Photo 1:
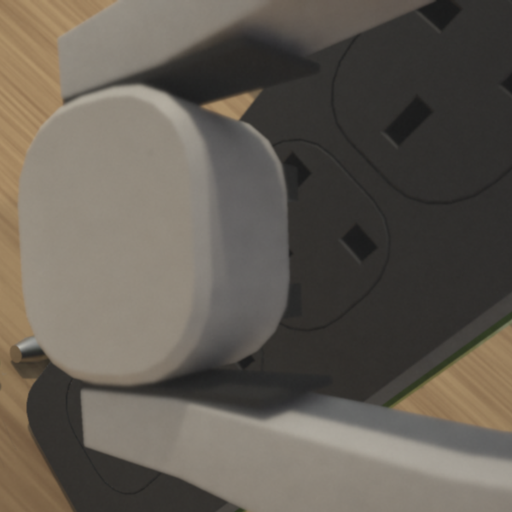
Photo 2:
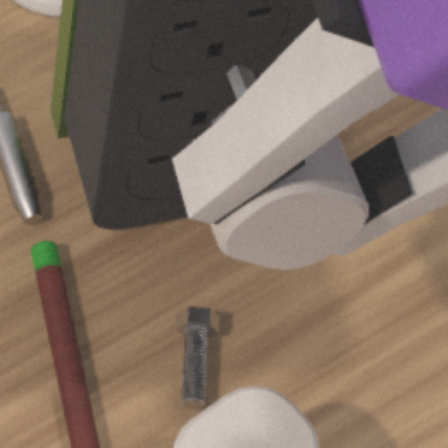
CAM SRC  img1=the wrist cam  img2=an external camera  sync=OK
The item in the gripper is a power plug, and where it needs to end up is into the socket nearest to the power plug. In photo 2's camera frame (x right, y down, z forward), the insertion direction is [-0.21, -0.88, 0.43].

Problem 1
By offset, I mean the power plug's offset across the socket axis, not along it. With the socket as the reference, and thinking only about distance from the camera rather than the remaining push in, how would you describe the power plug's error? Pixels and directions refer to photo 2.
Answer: Further from the camera than the target
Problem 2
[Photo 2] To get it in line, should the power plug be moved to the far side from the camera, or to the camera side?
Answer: To the camera side, 1.1 mm.
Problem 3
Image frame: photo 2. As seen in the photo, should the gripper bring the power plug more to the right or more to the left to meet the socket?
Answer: It should bring it more to the left.
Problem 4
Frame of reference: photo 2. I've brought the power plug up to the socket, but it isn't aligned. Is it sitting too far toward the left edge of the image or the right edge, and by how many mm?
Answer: The right edge, 1.2 mm
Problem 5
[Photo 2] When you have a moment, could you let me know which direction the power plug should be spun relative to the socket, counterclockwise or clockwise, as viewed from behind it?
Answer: Counterclockwise
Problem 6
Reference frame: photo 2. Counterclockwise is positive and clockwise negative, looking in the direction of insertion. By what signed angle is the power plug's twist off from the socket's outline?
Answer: -39°
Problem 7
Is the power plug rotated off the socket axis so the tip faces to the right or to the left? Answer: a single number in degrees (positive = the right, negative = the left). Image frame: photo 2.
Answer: -3
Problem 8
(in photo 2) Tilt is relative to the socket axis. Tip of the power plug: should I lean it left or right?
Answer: Right.
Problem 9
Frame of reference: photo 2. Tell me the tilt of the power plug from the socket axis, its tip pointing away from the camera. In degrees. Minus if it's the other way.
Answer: 6
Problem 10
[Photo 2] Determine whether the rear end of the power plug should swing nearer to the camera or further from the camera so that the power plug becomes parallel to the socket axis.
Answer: further
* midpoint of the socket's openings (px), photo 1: (295, 236)
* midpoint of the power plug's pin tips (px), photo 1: (245, 246)
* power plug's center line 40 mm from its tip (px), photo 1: (128, 240)
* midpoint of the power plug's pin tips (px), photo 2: (242, 98)
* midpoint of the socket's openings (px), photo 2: (218, 38)
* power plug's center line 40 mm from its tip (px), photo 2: (287, 209)
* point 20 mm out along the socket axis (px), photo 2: (237, 95)
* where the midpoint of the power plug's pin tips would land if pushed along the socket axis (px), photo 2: (223, 38)
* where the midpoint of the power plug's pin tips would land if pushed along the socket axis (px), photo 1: (297, 243)
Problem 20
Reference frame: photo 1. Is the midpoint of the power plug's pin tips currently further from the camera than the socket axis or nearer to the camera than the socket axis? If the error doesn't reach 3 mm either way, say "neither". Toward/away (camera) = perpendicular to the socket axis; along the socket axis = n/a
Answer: neither
